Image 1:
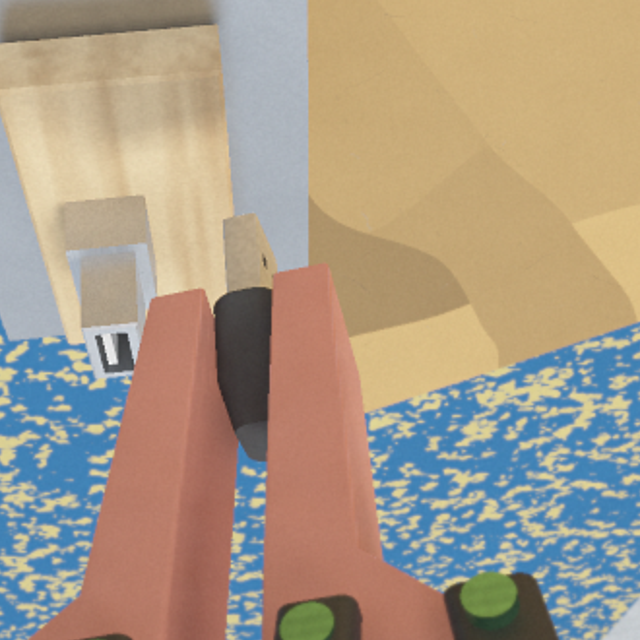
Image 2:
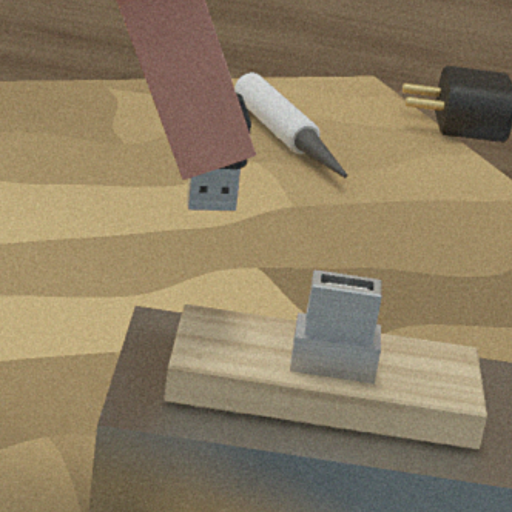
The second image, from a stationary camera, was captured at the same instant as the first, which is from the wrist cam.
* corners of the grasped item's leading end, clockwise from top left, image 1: (221,217), (255,210), (276,260), (244,266)
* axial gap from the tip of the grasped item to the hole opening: 4 mm
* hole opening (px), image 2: (347,282)
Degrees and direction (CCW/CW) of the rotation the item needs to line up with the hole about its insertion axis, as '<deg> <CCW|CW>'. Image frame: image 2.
12 CW
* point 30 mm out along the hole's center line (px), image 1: (121,545)
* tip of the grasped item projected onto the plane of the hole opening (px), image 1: (247,213)
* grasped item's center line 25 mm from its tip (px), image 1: (263,410)
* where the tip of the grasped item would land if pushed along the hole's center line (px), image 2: (209,222)
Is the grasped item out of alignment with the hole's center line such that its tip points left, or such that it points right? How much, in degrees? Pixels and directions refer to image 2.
right, 2°
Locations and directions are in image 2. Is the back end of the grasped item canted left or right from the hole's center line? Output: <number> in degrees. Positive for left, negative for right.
+2
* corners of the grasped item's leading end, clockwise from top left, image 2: (185,202), (234,204), (236,211), (187,210)
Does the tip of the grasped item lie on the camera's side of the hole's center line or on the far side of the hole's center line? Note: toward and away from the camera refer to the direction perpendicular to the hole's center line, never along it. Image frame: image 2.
far side
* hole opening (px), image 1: (115,353)
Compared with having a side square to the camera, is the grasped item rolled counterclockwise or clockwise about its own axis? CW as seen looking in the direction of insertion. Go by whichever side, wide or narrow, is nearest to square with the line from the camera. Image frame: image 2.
counterclockwise
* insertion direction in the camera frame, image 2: [-0.12, 0.89, 0.43]
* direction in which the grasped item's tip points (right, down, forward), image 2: [-0.09, 0.89, 0.45]
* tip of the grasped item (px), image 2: (211,207)
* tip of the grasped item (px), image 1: (250,239)
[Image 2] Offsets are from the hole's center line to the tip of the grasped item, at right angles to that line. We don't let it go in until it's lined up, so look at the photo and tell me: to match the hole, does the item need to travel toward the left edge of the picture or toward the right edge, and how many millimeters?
Toward the right edge, 35 mm
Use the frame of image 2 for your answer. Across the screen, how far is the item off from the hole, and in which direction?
35 mm to the left
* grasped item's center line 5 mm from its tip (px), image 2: (212,188)
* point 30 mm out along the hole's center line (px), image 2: (369,162)
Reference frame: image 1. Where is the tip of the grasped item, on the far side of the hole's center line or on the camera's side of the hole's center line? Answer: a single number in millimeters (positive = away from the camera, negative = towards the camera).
-35
